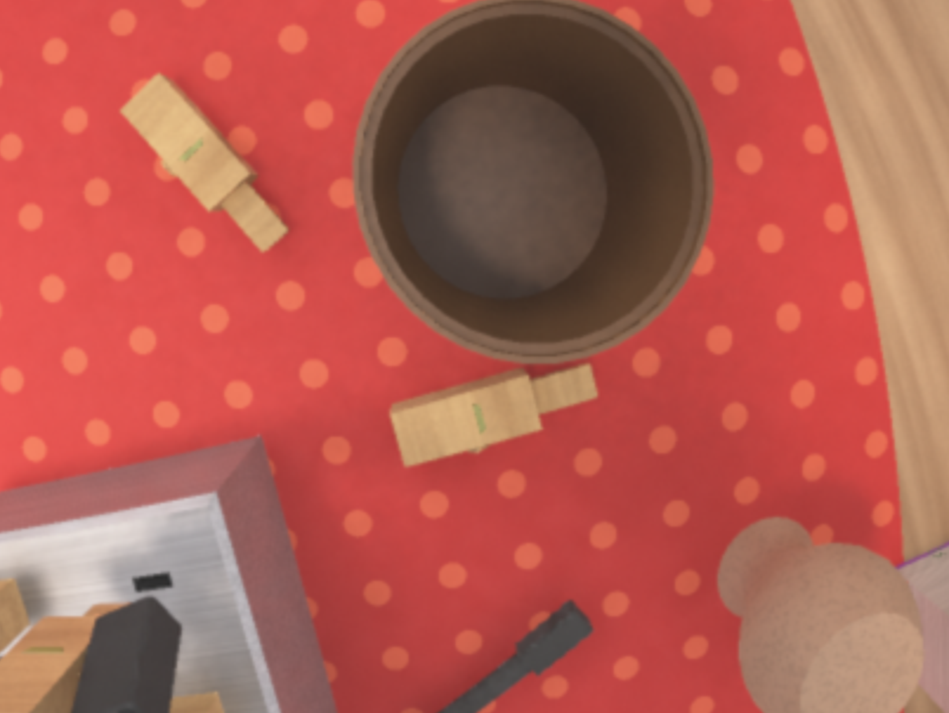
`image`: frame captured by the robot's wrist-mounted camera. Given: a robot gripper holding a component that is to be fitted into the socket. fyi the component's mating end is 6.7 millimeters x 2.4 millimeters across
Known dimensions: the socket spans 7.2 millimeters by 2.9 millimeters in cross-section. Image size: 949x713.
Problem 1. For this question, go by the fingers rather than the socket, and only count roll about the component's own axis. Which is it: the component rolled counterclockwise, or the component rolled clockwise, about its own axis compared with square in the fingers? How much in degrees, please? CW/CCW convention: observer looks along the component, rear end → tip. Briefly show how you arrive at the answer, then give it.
Across its tip, its midline runs from (113, 602) to (117, 616)
Square in the fingers, that would run from (111, 603) to (119, 616)
So it's rolled about 20° clockwise
Final answer: clockwise, 20°

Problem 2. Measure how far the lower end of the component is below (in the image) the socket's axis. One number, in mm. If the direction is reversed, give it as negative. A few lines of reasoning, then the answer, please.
Tip at (115, 609), socket at (152, 582)
Gap along the axis ≈ 16.5 mm
Pushed straight in, it lands at (148, 570)
Its miss has a component of 11.5 px up in the image
Scale that way ≈ 5.27 px/mm
Offset = 11.5 / 5.27 = 2.2 mm
Final answer: -2.2

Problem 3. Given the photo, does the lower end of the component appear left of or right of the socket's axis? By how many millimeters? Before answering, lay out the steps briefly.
Tip at (115, 609), socket at (152, 582)
Gap along the axis ≈ 16.5 mm
Pushed straight in, it lands at (148, 570)
Its miss has a component of 3.6 px left
Scale that way ≈ 5.57 px/mm
Offset = 3.6 / 5.57 = 0.6 mm
Final answer: left, 0.6 mm

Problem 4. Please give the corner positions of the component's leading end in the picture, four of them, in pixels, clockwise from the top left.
(94, 603), (133, 601), (137, 616), (97, 617)

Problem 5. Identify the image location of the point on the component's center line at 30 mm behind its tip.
(33, 705)

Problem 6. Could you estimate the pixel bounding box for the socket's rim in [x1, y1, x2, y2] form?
[131, 571, 173, 592]

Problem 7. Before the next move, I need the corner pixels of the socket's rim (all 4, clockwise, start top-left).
(131, 577), (169, 571), (173, 587), (136, 592)

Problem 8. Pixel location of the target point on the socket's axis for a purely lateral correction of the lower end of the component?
(119, 622)
